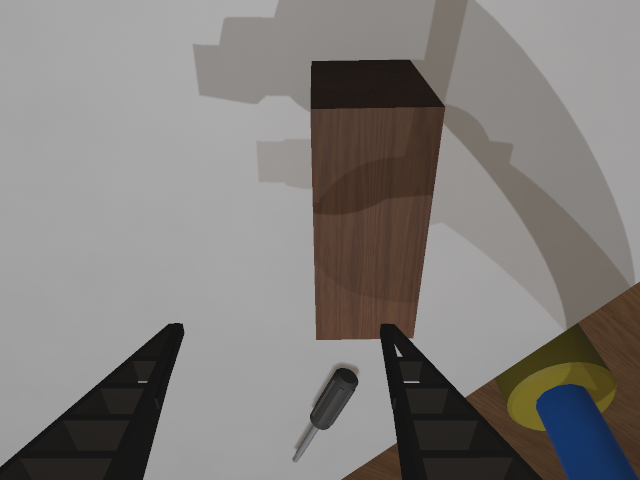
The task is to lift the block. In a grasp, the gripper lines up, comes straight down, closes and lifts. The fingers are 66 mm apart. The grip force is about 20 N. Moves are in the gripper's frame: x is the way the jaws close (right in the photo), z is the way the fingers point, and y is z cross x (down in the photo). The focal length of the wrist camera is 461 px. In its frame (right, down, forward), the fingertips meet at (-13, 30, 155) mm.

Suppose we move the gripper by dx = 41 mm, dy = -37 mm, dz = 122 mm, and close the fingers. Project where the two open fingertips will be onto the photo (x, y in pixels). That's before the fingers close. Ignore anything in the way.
(309, 105) and (437, 107)

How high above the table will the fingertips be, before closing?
32 mm

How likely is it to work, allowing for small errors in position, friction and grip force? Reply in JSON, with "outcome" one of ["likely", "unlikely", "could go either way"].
{"outcome": "could go either way"}
